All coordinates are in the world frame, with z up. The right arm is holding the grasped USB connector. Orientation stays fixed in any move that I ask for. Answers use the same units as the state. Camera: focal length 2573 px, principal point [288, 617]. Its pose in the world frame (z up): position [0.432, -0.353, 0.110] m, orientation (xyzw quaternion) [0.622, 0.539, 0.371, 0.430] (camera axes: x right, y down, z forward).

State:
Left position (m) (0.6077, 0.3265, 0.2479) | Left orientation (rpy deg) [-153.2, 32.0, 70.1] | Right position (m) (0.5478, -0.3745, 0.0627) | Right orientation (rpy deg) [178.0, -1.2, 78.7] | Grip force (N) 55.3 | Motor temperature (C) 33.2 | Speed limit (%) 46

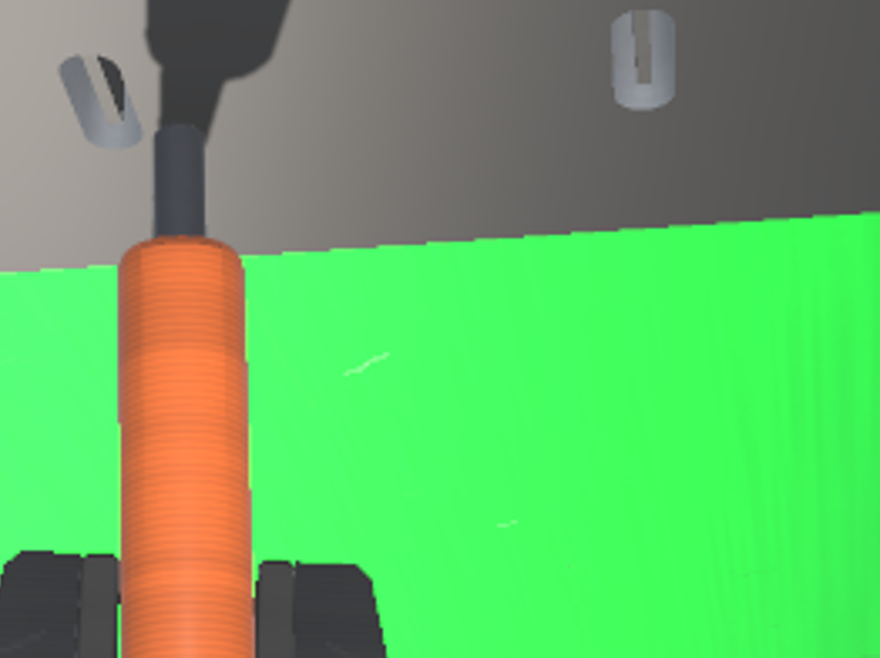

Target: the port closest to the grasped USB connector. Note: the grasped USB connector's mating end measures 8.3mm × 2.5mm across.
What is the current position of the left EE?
(0.6077, 0.3265, 0.2479)
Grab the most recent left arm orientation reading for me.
[-153.2, 32.0, 70.1]
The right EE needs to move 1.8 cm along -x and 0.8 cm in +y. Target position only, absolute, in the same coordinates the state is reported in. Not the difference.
(0.5298, -0.3665, 0.0627)
